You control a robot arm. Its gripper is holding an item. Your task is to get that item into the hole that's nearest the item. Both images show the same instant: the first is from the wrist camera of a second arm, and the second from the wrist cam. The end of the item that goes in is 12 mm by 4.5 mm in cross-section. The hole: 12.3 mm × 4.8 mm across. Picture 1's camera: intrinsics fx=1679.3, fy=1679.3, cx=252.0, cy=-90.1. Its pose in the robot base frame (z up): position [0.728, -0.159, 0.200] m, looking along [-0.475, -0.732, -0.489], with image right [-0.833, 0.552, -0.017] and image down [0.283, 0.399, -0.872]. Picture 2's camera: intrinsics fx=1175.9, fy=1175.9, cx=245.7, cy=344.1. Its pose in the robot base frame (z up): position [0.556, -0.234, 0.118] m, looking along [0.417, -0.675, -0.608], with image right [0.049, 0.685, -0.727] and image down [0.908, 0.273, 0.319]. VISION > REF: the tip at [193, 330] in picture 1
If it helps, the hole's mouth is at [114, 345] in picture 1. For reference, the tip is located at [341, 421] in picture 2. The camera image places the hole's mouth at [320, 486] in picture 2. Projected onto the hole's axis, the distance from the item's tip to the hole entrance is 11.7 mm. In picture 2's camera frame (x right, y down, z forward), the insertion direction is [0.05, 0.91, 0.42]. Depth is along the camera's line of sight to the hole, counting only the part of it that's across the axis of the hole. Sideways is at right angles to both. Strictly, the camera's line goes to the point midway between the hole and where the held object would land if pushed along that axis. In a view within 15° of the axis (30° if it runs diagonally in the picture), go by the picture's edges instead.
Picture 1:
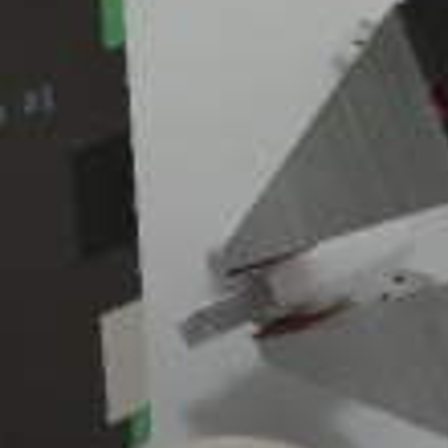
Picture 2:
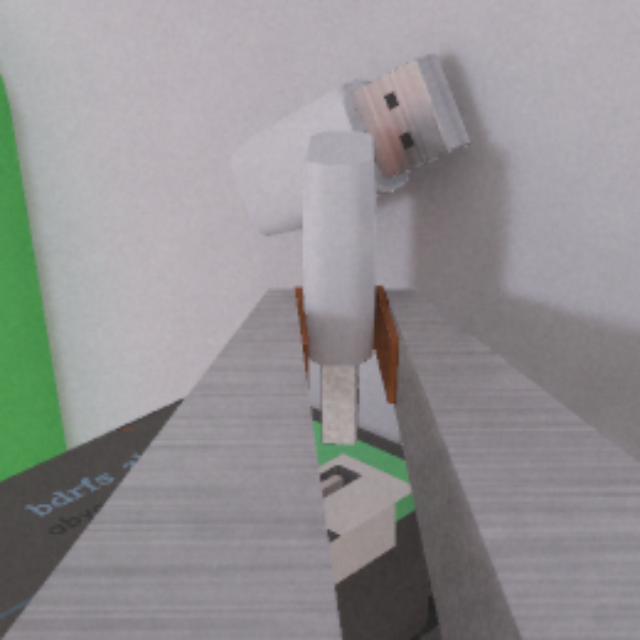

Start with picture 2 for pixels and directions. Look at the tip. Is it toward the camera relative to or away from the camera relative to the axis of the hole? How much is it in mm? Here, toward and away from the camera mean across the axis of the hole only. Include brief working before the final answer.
Picture 2: tip at [341, 421], hole at [320, 486]
Picture 1: tip at [193, 330], hole at [114, 345]
Let g be the gap along the axis, d the offset away from picture 2's camera, and s the offset to the right in picture 2
s ≈ 3.0 mm
In picture 2 it looks 8.5 mm out along the axis: 0.85 g + 0.52 d - 0.01 s = 8.5
In picture 1 it looks 11.9 mm out along the axis: 0.95 g - 0.32 d = 11.9
Solving: g = 11.6 mm, d = -2.6 mm
So: 2.6 mm toward
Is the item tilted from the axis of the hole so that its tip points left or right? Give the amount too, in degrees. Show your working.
Tip at [341, 421]
30 mm back along its center line: [340, 207]
If it were straight, that would be at [337, 205]
The difference has a component of 2.7 px right
At about 8.25 px/mm, that's 2.7 / 8.25 = 0.3 mm
Its tail end leans asin(0.3 / 30) = 1° that way, so its tip points left
So: 1° left
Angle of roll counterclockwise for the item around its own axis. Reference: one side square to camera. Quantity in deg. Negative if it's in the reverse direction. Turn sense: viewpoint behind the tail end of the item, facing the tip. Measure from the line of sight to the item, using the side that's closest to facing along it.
-3
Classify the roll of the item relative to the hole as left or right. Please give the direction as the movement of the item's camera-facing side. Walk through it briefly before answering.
Across its tip, its midline runs from [324, 421] to [358, 422]
Matched to the hole, that would run from [328, 416] to [353, 427]
So it's rolled about 40° right
So: Right
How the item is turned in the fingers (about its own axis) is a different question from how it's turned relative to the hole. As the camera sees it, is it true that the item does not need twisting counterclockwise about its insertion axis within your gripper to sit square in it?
No
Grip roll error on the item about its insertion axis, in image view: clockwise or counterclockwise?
clockwise
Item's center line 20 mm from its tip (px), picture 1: [301, 280]
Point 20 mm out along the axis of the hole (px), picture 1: [224, 293]
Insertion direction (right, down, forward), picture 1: [-0.83, 0.28, -0.47]
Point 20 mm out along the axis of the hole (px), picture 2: [317, 356]
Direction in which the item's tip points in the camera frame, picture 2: [0.04, 0.90, 0.44]
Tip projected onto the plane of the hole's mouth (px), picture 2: [342, 497]
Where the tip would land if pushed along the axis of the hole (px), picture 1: [127, 361]
